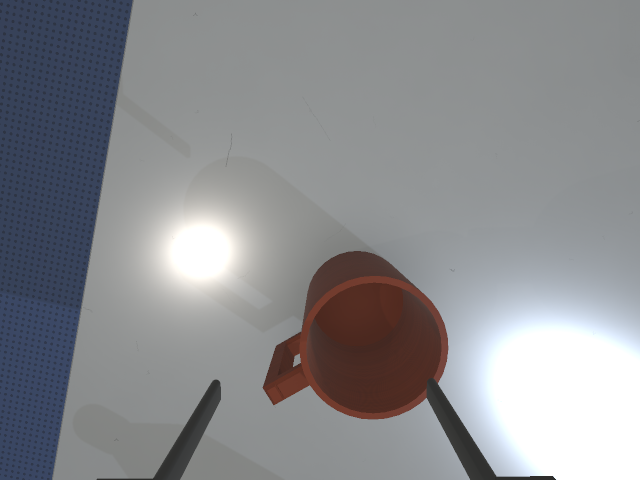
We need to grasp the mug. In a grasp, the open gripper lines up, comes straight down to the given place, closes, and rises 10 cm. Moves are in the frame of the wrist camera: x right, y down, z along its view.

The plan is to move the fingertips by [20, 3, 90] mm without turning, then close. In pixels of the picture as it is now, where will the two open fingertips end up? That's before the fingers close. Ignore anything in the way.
[291, 337] and [417, 336]

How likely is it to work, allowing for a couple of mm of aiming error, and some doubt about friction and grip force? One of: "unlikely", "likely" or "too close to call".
unlikely

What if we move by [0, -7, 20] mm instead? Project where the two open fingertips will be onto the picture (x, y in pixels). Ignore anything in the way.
[232, 356] and [411, 354]

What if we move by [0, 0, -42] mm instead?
[181, 450] and [469, 448]
